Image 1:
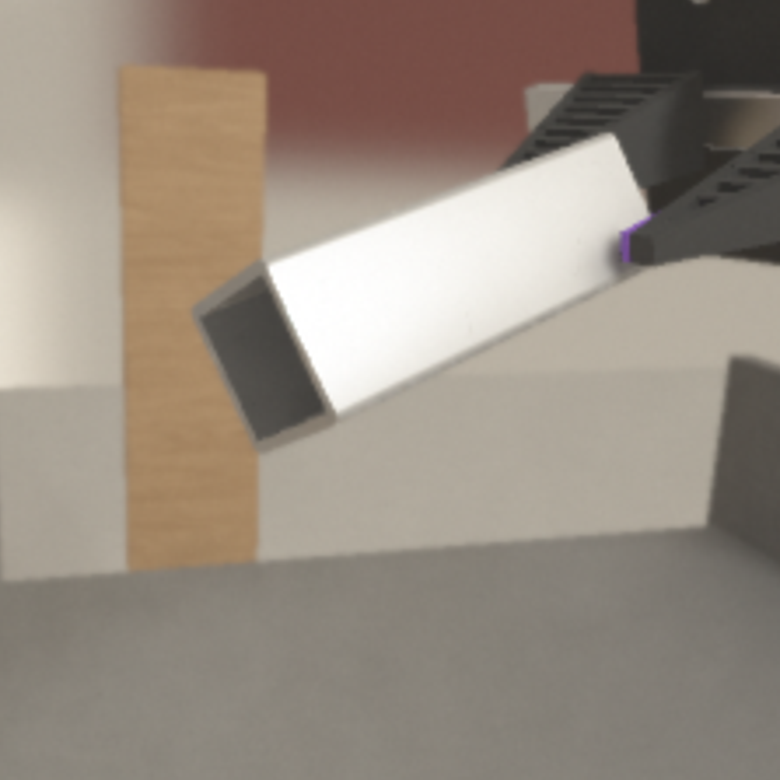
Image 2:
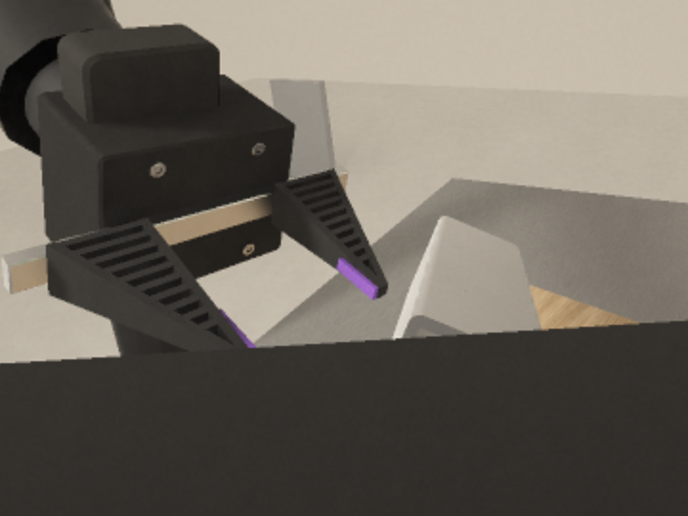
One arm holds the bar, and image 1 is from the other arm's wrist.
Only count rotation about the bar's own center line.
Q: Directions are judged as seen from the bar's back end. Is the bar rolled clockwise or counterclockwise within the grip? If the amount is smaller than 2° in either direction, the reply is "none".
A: clockwise
